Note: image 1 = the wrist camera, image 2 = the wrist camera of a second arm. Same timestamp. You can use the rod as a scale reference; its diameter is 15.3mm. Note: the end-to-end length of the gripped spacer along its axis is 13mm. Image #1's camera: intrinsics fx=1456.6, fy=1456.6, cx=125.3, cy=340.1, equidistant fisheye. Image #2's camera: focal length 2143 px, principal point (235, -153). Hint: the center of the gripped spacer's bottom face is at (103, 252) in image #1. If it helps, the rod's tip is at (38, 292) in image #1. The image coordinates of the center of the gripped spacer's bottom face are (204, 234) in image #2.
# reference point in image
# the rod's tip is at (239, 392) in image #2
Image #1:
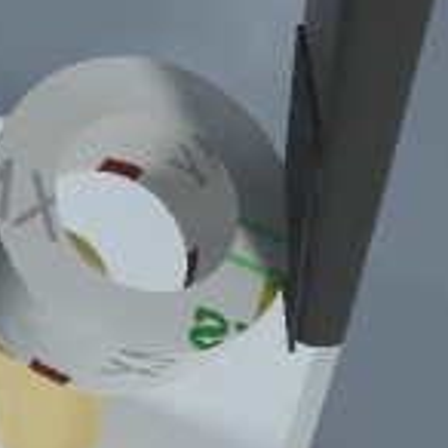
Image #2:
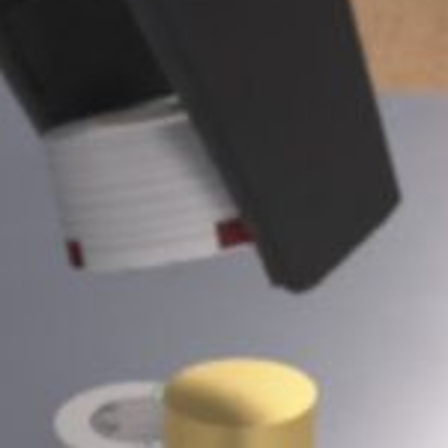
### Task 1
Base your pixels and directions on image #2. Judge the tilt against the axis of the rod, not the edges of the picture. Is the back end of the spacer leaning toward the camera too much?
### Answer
No
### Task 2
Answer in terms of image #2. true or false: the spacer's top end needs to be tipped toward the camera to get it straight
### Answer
true
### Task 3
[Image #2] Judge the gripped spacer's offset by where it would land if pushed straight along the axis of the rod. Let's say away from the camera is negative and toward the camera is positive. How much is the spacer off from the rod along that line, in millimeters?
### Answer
-6 mm
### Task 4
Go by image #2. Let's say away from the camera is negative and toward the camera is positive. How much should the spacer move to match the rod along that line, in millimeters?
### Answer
+6 mm
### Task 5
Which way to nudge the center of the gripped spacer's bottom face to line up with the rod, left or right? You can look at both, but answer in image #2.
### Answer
Right
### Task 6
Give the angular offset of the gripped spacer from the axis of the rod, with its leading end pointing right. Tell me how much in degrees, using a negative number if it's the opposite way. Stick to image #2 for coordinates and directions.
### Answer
11
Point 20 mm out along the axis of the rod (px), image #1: (32, 220)
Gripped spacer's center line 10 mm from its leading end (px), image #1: (137, 213)
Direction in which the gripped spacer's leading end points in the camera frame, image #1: [-0.32, 0.30, 0.90]
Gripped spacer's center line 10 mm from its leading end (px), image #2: (184, 137)
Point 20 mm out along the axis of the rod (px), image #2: (237, 202)
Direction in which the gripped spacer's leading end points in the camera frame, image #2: [0.20, 0.98, -0.02]
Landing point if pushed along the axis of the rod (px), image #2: (205, 368)
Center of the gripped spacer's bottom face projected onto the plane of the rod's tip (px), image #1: (100, 302)
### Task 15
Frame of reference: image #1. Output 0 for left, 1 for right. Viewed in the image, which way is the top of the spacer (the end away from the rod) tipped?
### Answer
1
